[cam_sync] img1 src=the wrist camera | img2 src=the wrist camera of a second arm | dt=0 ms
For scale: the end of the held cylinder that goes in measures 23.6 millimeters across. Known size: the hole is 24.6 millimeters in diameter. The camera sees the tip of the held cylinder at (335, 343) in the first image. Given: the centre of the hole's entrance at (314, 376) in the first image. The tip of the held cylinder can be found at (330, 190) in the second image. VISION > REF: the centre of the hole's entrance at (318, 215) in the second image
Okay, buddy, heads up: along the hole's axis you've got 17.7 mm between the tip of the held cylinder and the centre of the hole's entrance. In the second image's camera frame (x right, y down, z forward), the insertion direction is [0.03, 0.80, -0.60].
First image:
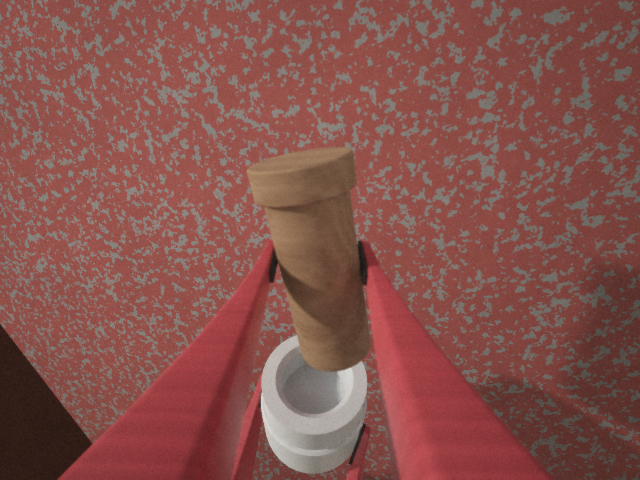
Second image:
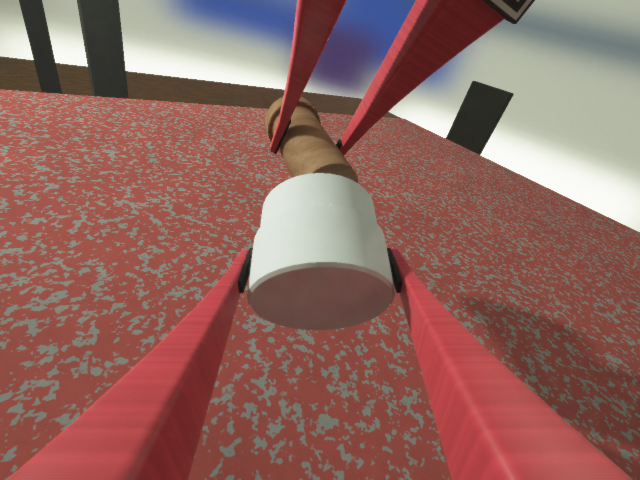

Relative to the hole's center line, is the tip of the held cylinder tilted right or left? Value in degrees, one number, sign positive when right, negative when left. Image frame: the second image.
17

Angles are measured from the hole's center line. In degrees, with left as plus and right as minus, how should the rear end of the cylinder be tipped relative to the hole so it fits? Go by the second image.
-17°

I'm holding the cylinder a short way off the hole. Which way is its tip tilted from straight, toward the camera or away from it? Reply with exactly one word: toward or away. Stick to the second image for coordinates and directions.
toward

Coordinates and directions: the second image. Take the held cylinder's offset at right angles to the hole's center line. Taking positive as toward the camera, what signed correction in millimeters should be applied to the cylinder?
+5 mm

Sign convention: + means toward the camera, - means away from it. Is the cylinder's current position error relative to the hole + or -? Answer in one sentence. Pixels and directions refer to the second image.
The error is -.
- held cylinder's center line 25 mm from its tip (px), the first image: (323, 281)
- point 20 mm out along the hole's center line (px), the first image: (315, 344)
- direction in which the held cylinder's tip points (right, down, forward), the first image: [0.17, 0.90, 0.40]
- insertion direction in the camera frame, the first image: [-0.02, 0.79, 0.62]
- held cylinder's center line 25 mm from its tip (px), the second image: (311, 157)
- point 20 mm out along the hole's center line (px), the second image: (317, 176)
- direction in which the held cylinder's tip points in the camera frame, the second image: [0.31, 0.68, -0.66]
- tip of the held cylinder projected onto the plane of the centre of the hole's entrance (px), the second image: (332, 224)
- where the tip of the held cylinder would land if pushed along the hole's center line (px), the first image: (333, 371)

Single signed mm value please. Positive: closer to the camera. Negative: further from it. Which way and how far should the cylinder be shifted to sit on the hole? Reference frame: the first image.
2

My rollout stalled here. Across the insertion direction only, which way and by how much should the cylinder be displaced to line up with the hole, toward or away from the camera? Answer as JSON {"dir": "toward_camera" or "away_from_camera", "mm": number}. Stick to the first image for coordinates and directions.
{"dir": "toward_camera", "mm": 2}
